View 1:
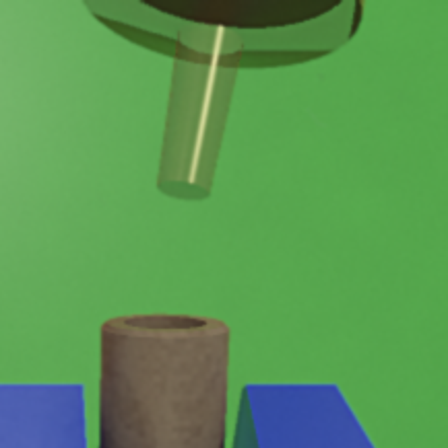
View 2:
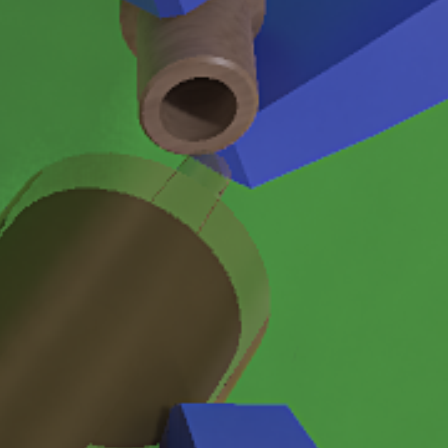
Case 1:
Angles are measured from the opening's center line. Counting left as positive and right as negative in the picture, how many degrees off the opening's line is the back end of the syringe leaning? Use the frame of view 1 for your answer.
-8°
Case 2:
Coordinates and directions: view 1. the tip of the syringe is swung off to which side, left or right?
left
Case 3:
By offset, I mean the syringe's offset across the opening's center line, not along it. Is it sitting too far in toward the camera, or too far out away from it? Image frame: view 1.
Too far in toward the camera
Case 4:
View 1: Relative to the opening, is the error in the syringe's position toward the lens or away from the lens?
Toward the lens
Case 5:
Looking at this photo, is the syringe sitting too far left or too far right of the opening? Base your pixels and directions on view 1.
It's sitting too far right.
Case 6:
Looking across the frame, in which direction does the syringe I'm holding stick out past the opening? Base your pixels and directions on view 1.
To the right.
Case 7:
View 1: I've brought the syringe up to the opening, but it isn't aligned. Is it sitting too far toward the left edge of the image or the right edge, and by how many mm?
The right edge, 1 mm
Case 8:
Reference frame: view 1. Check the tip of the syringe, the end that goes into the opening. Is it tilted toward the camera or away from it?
Toward the camera
